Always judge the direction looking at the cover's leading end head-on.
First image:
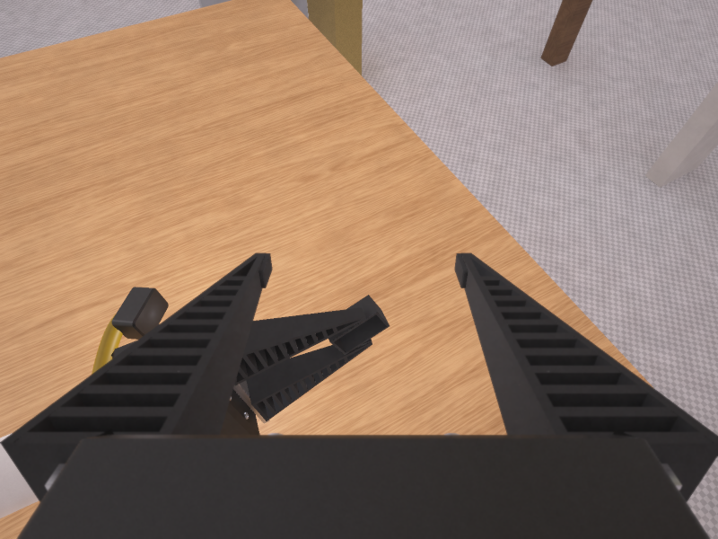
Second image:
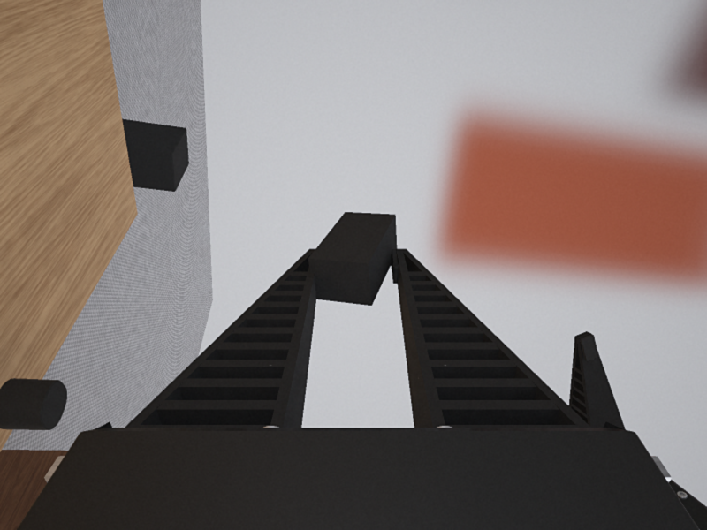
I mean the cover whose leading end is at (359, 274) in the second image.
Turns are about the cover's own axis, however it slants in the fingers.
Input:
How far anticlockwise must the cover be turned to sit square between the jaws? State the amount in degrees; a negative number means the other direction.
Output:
-18
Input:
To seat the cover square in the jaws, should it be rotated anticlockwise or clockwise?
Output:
Clockwise
